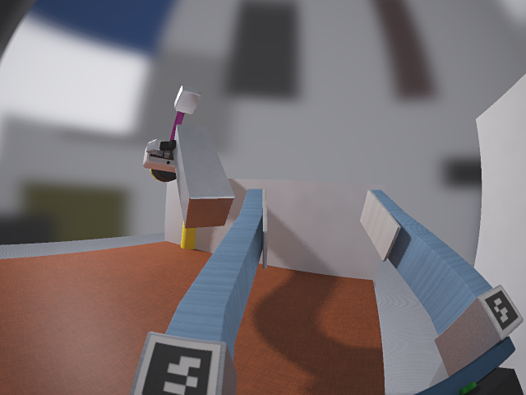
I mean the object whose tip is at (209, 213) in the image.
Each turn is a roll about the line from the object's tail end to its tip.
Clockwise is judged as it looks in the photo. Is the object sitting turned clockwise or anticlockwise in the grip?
anticlockwise

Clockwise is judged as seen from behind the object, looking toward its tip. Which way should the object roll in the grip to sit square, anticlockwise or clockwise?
anticlockwise

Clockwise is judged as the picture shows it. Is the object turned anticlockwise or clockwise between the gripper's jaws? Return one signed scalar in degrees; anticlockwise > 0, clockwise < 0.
10.3
